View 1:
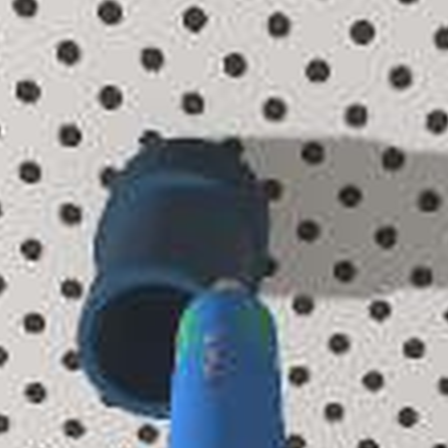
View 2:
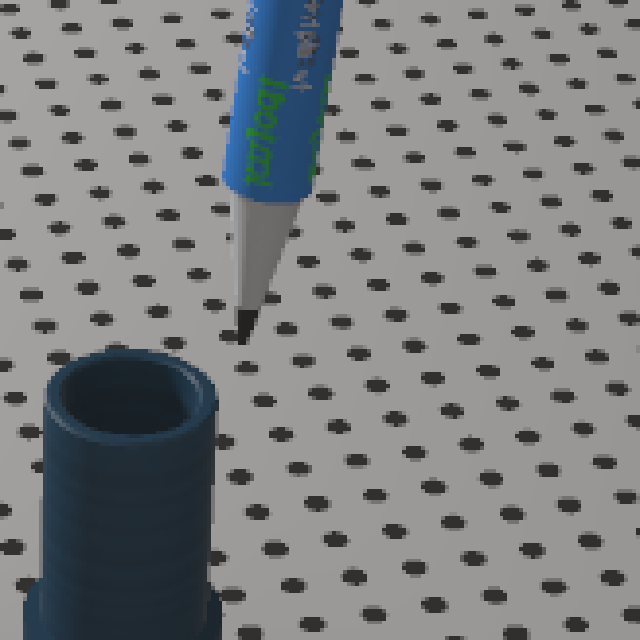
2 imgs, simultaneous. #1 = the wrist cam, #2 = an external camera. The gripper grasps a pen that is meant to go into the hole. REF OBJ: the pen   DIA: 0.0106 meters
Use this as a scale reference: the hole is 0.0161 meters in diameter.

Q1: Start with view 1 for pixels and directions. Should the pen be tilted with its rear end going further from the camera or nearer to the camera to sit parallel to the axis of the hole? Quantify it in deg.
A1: Further, 5 degrees
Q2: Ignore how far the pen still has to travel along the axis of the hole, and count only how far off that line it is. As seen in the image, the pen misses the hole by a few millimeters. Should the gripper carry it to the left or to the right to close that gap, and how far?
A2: To the left, 6.7 mm
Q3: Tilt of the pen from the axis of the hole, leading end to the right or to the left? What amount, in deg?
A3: Left, 2 degrees
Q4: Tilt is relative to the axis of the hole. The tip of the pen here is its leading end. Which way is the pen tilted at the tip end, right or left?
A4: Left
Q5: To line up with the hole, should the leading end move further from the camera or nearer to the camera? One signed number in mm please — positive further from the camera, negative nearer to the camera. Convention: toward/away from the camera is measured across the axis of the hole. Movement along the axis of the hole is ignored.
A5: 12.3
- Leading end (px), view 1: [228, 278]
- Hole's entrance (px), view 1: [157, 346]
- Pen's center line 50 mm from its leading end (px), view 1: [226, 429]
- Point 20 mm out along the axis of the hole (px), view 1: [140, 415]
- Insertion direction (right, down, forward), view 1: [-0.01, -0.52, 0.85]
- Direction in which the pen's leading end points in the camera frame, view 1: [-0.07, -0.45, 0.89]
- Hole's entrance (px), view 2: [131, 394]
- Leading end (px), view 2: [242, 343]
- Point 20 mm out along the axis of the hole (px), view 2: [136, 252]
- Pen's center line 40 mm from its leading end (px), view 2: [289, 46]
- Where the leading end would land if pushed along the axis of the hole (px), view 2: [241, 371]
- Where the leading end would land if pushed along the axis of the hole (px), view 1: [230, 266]
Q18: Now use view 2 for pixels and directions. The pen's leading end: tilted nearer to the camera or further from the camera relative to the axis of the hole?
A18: Nearer
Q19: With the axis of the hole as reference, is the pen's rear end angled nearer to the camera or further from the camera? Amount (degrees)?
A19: Further, 3 degrees
